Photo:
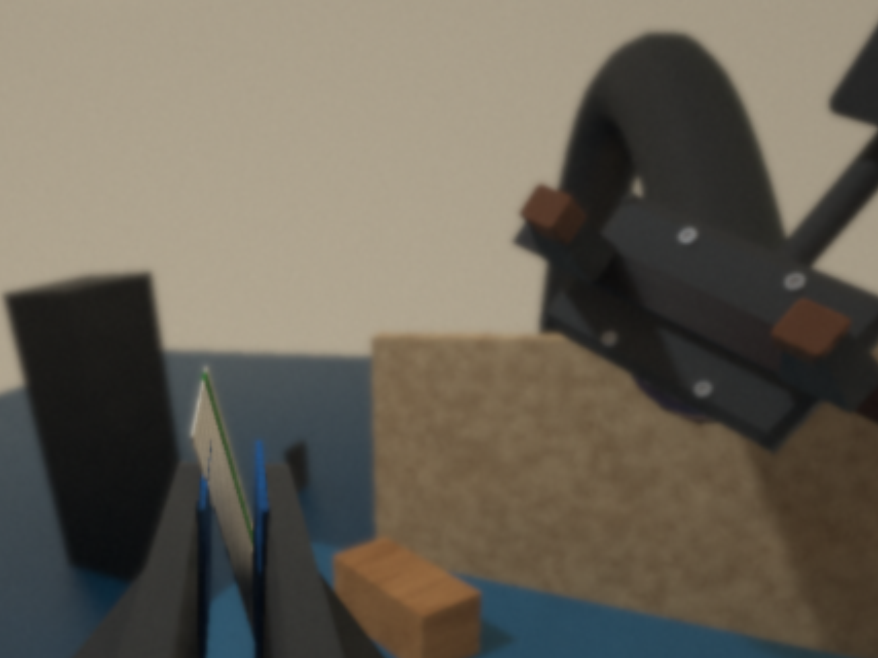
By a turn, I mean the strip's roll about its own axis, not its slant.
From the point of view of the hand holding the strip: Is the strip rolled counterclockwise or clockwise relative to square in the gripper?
Counterclockwise
